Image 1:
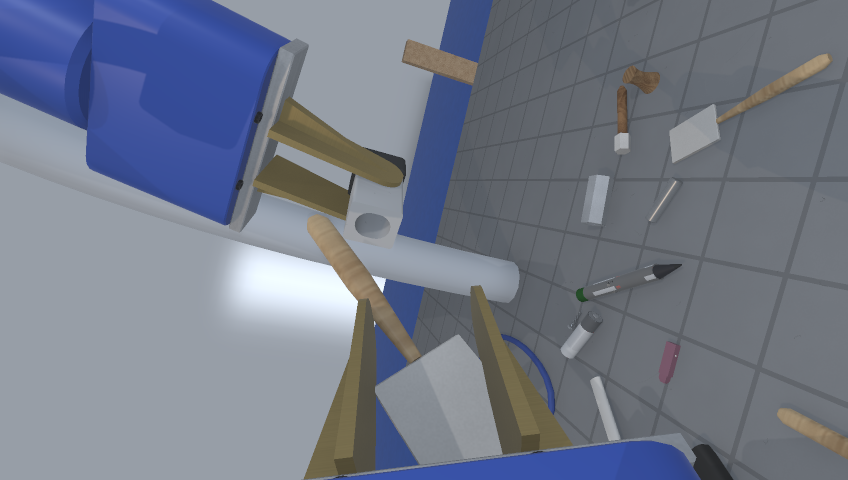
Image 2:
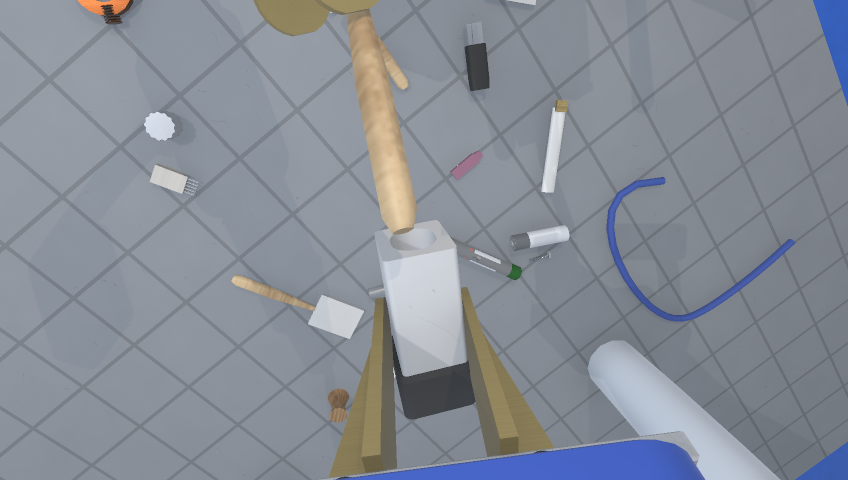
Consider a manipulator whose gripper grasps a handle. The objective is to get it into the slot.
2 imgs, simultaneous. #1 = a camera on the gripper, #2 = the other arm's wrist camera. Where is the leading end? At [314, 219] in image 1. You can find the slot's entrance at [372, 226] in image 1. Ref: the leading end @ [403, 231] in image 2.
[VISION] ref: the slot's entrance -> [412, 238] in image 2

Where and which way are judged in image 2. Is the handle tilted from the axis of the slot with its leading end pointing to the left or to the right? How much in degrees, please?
Right, 3°
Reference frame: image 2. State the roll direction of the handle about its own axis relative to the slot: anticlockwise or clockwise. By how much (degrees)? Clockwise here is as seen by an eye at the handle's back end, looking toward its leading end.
Anticlockwise, 23°
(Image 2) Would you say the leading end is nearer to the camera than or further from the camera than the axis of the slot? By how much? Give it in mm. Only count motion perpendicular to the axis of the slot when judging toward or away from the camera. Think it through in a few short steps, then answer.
Image 2: leading end at [403, 231], slot at [412, 238]
Image 1: leading end at [314, 219], slot at [372, 226]
Let g be the gap along the axis, d the offset away from image 2's camera, and s the offset to the right in image 2
s ≈ -2.0 mm
In image 2 it looks 1.9 mm out along the axis: 0.92 g + 0.39 d = 1.9
In image 1 it looks -22.3 mm across the axis (right is positive): 0.96 d - 0.29 s = -22.3
Solving: g = 12.2 mm, d = -23.8 mm
So: Nearer, 23.8 mm
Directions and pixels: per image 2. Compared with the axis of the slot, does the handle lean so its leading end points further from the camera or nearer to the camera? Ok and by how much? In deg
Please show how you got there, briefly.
If it were straight, the handle would be seen about 68° from end-on
It's seen about 102° from end-on
Its back end leans 102 - 68 = 34° further from the camera, so its leading end points nearer to the camera
So: Nearer, 34°
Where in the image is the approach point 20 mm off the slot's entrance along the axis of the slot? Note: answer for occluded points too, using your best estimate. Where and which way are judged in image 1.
[369, 255]
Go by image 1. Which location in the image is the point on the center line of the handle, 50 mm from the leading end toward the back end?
[380, 311]
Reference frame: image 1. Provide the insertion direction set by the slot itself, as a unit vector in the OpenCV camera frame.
[-0.04, -0.58, 0.81]
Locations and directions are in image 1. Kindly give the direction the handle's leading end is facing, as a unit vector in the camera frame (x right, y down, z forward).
[-0.56, -0.61, 0.55]
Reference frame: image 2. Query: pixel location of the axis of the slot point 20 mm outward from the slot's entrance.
[402, 167]
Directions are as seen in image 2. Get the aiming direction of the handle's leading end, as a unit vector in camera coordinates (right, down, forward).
[0.21, 0.96, -0.18]
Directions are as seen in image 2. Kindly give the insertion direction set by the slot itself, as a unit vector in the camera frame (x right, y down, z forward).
[0.12, 0.91, 0.39]
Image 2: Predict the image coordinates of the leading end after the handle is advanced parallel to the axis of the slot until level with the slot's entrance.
[410, 281]
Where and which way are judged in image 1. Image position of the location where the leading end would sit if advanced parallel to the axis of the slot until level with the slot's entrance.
[318, 202]
